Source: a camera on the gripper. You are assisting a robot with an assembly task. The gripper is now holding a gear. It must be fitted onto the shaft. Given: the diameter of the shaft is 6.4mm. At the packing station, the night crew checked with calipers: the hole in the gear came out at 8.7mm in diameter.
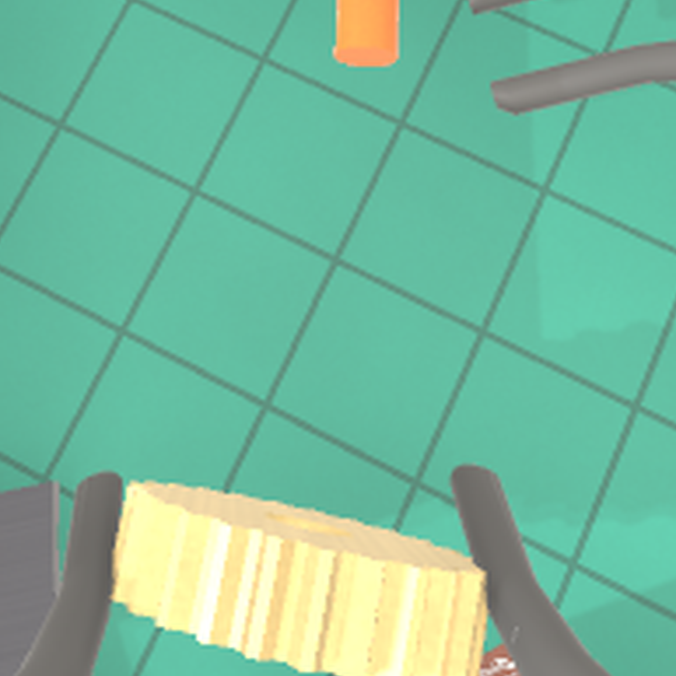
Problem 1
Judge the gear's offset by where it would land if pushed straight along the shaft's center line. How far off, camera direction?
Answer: 2.2 mm too far from the camera.
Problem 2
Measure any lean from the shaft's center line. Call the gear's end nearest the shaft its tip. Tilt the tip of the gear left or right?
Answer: Left
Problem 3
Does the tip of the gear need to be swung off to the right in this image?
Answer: No.
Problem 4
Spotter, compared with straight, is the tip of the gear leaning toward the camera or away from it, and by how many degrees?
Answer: Toward the camera, 4°
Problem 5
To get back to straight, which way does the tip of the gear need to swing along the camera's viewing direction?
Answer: Away from the camera
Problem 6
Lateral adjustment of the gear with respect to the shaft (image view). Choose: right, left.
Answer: Right
